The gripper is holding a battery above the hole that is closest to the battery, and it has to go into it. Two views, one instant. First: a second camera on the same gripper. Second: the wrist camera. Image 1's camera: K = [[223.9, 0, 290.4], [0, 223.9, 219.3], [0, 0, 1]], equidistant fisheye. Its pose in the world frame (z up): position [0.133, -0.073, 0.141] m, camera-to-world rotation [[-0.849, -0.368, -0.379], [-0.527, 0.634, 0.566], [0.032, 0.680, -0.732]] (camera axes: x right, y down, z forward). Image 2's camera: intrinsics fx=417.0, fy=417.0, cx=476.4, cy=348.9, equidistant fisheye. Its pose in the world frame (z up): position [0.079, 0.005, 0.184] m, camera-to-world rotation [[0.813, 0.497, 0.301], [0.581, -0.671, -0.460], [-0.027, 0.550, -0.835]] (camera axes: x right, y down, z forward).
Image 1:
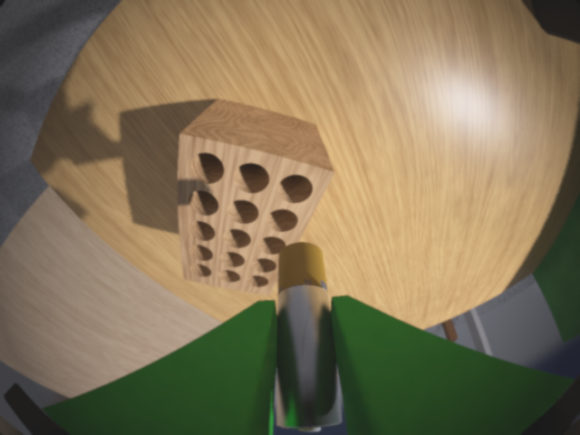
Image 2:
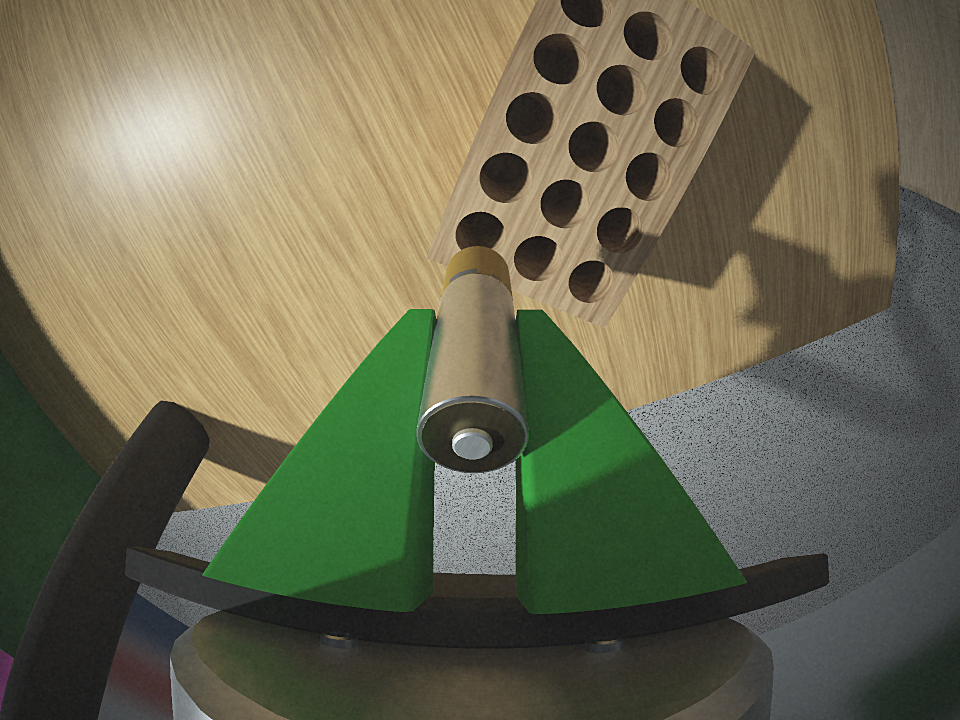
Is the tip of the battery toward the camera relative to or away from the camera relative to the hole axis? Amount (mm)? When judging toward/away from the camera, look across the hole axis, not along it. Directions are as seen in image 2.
Toward, 1.6 mm

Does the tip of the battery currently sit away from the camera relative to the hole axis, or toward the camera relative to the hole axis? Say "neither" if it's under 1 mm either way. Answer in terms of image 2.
Toward

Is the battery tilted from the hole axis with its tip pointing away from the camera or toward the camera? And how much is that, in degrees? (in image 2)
Toward, 0.9 deg
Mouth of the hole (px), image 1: [295, 189]
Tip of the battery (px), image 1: [300, 256]
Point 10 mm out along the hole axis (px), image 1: [296, 204]
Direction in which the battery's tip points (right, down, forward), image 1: [-0.02, -0.67, 0.74]
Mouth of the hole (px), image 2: [480, 235]
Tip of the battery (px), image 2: [477, 275]
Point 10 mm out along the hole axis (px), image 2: [479, 246]
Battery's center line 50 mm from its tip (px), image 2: [472, 440]
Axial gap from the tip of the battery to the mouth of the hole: 34.5 mm
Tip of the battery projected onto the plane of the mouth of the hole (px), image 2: [480, 230]
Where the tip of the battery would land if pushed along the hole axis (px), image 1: [295, 192]

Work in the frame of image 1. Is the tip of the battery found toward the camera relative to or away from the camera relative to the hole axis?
Away
